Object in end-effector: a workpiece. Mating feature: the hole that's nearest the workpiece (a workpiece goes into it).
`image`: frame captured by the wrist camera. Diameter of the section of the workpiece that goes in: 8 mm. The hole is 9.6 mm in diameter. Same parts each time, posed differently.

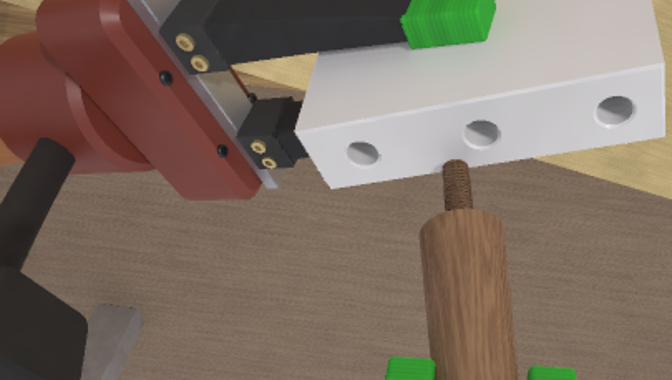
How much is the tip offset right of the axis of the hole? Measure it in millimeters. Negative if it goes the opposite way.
-6.7
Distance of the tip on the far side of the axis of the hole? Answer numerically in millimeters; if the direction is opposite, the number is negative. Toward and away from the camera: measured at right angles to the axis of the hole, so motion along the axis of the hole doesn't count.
10.6
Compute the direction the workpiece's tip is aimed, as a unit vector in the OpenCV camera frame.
[-0.06, -0.85, 0.53]
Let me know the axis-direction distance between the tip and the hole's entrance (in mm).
2.7 mm

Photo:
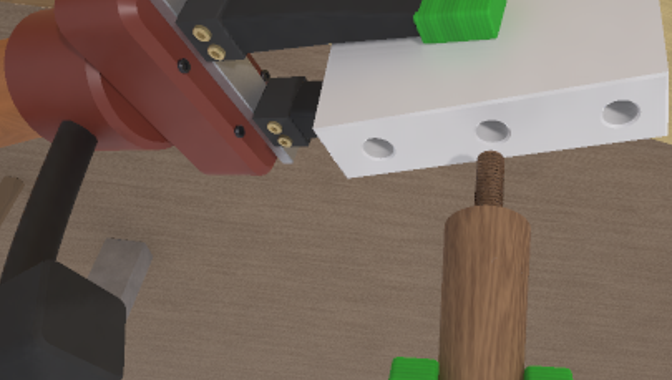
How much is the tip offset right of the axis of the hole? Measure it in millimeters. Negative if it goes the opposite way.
0.0
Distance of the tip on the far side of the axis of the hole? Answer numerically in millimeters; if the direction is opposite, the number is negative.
0.0
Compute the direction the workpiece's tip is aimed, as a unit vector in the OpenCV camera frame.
[0.07, -0.88, 0.48]
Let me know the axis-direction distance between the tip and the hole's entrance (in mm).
9.4 mm

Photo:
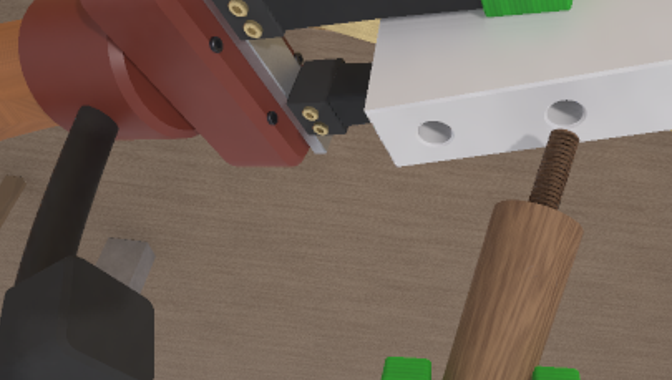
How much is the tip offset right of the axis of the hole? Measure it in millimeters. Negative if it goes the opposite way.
-0.2
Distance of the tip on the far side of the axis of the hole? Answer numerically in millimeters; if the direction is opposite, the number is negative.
-0.4
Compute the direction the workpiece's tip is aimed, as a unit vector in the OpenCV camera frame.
[0.32, -0.92, 0.22]
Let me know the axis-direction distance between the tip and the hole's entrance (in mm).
7.5 mm

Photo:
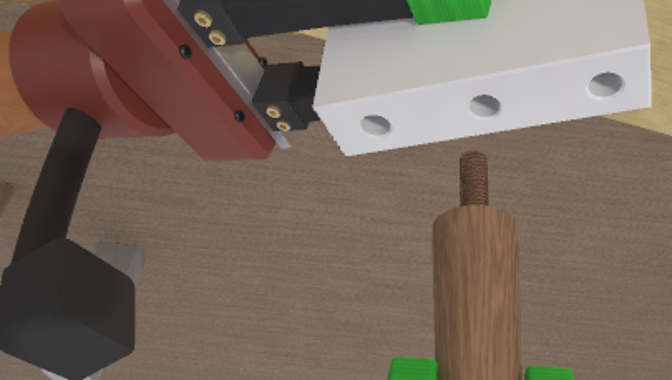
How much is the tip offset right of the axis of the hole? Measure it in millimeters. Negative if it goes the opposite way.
-2.7
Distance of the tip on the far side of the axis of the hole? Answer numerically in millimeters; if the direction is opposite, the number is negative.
-3.3
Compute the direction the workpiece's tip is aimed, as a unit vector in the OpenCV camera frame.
[0.00, -0.88, 0.48]
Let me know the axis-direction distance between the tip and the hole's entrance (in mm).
22.0 mm

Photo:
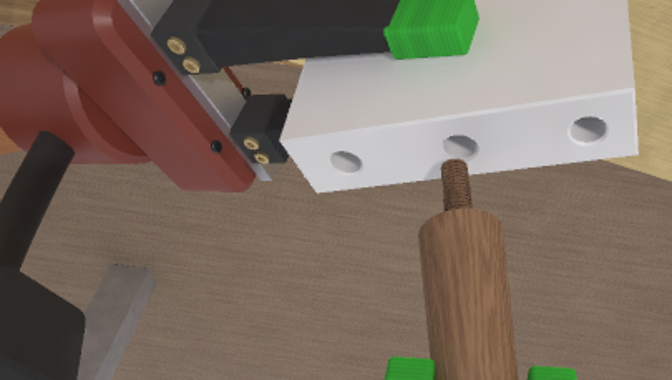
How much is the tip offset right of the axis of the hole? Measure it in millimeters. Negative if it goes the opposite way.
-1.0
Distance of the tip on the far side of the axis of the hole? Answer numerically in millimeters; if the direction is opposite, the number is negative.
4.3
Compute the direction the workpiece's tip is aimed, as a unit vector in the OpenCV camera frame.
[-0.07, -0.85, 0.53]
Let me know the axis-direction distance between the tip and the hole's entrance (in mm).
3.2 mm
